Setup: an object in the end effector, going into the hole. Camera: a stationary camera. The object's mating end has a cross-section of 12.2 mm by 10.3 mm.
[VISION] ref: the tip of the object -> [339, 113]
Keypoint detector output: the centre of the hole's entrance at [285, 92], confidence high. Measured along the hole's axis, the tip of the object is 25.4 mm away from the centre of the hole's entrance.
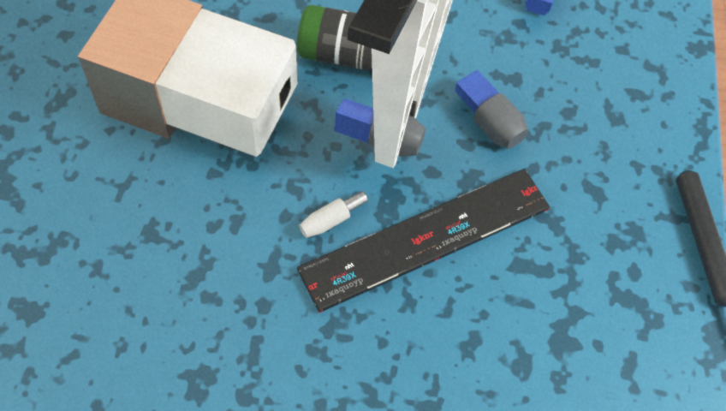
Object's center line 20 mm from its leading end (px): [383, 128]
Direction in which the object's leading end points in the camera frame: [-0.93, -0.34, 0.15]
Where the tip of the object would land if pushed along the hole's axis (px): [284, 93]
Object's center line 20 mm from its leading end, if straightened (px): [383, 128]
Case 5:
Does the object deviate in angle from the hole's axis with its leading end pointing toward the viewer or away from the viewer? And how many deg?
0 degrees
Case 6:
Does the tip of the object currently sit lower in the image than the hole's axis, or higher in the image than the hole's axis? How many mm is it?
0.7 mm lower
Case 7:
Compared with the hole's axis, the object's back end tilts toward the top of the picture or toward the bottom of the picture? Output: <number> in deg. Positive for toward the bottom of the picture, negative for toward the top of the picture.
0
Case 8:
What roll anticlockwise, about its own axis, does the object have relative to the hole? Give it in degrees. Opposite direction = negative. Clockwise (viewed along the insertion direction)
-8
